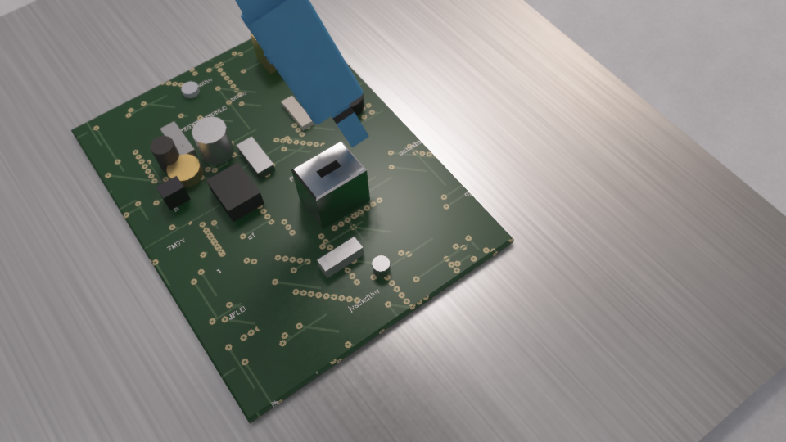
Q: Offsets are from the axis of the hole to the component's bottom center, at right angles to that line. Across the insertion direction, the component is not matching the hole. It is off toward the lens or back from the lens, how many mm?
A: Back from the lens, 6 mm.

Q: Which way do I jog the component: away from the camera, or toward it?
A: toward

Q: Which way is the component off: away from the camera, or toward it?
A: away

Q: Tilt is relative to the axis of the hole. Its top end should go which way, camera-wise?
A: Toward the camera.

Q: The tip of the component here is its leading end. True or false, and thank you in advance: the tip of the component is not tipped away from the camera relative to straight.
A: True

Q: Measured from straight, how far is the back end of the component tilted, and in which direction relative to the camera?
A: 13°, away from the camera

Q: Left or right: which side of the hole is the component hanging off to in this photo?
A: right

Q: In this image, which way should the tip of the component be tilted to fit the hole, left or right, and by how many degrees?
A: Left, 20 degrees

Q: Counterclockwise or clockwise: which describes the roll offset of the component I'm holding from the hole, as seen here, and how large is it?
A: Clockwise, 9°.

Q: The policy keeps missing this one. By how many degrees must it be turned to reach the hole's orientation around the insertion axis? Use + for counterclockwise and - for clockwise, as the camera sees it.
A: 9°

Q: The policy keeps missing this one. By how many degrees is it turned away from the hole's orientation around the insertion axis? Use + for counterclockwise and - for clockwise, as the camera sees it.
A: -9°
